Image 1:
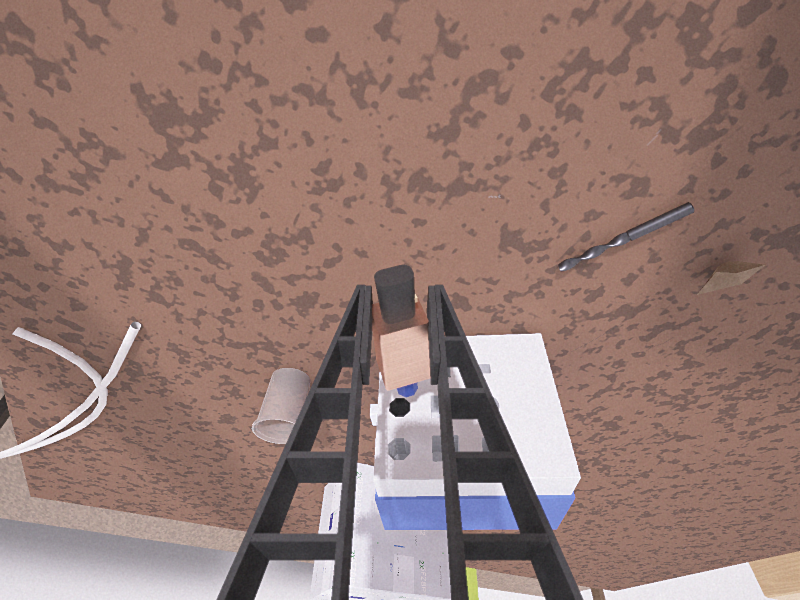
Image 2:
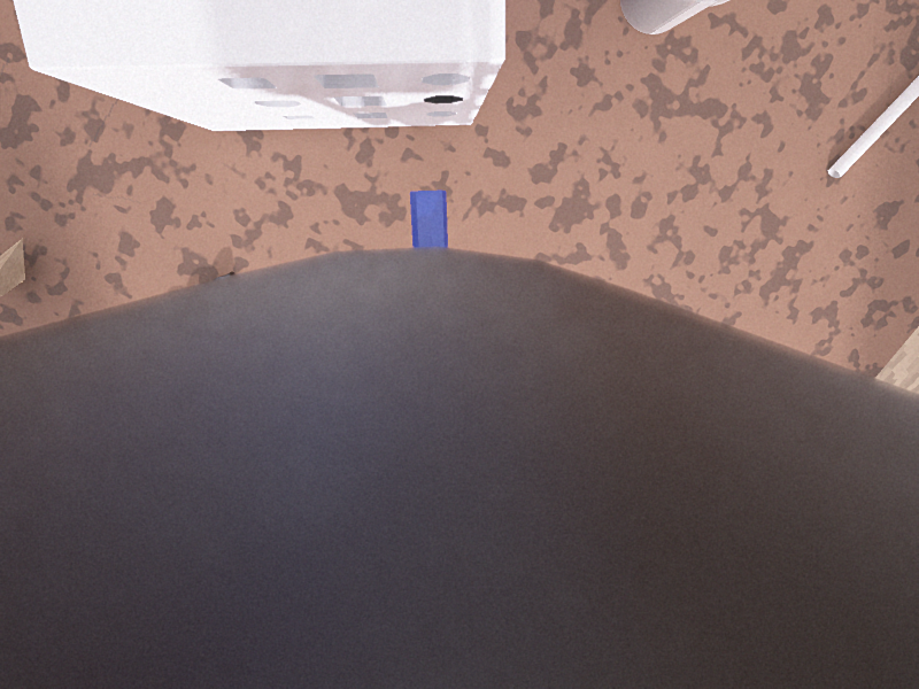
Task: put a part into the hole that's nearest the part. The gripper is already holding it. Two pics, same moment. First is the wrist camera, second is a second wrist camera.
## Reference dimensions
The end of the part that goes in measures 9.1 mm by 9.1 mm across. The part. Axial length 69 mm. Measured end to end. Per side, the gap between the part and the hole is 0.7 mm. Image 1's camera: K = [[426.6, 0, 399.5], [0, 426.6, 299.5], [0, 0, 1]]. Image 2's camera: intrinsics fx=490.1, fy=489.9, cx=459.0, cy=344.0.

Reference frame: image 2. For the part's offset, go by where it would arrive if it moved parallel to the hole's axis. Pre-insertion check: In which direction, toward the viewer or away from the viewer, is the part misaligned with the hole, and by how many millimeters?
Toward the viewer, 4.0 mm

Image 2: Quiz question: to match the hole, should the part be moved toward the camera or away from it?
Away from it

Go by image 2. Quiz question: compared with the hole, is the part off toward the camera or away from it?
Toward it

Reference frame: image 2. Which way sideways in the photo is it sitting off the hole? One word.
left

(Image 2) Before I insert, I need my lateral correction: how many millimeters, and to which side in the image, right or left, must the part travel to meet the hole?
5.1 mm, right
